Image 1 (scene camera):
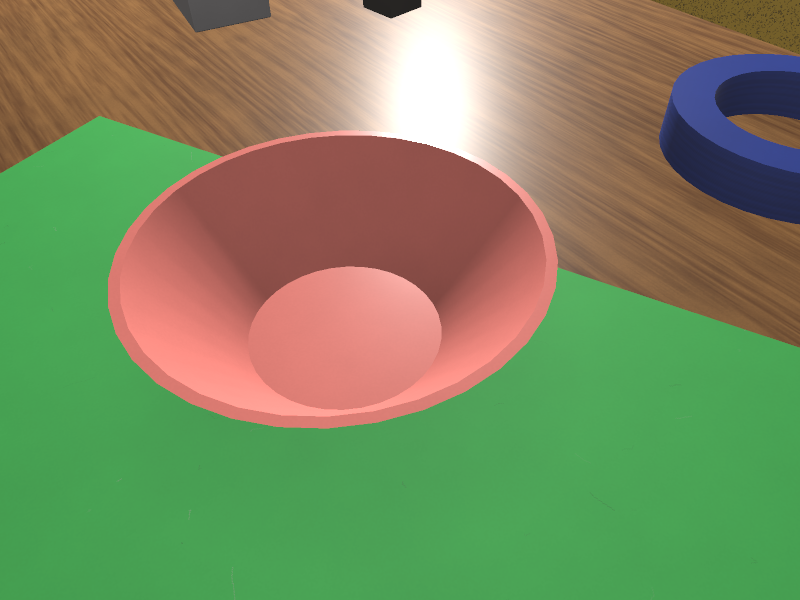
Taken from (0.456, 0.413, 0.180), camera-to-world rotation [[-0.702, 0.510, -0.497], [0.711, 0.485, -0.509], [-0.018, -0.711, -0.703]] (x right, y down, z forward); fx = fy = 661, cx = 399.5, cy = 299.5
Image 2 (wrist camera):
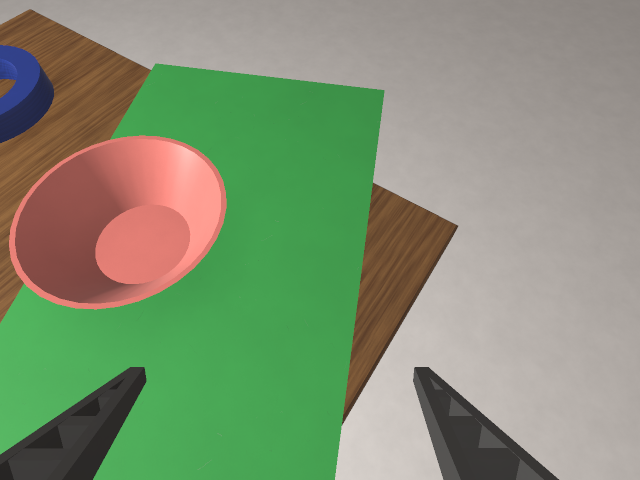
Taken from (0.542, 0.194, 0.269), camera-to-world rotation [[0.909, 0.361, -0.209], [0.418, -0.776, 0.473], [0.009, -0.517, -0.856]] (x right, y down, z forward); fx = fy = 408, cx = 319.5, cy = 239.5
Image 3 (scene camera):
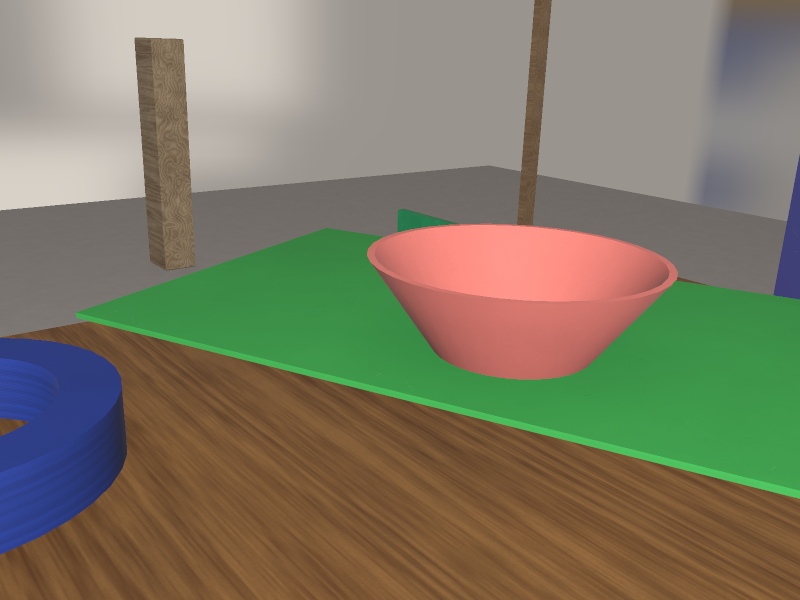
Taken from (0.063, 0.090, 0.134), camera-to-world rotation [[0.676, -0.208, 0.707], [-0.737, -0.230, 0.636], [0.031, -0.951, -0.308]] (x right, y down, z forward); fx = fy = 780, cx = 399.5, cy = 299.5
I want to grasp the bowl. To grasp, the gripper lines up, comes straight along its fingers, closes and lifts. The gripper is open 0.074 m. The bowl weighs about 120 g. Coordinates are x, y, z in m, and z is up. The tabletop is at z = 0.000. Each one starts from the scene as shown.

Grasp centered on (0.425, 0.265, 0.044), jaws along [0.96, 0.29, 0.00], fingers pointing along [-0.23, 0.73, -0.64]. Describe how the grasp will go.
It slips out of the fingers as they lift.

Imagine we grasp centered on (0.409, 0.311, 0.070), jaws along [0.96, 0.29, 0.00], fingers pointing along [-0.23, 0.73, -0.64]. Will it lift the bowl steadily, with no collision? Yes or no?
No
